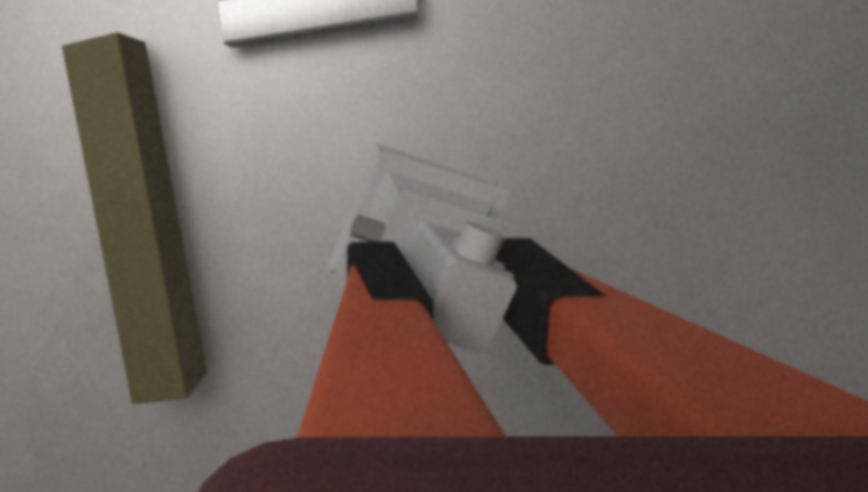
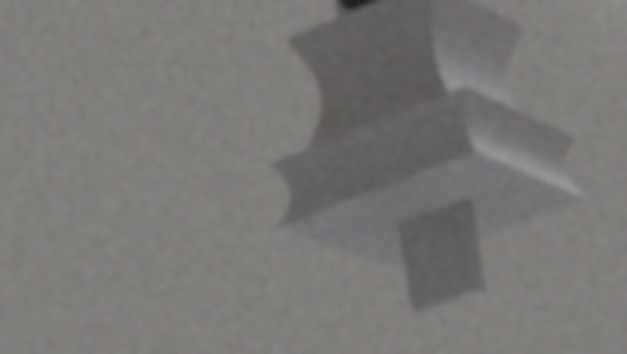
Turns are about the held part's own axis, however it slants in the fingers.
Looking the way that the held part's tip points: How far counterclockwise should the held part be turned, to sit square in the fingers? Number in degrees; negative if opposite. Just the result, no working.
20
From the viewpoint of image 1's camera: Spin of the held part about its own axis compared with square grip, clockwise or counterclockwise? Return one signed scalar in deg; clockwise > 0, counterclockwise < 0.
20
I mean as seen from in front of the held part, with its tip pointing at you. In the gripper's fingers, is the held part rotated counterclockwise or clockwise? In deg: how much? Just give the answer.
Counterclockwise, 20°
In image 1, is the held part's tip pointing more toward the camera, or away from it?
Away
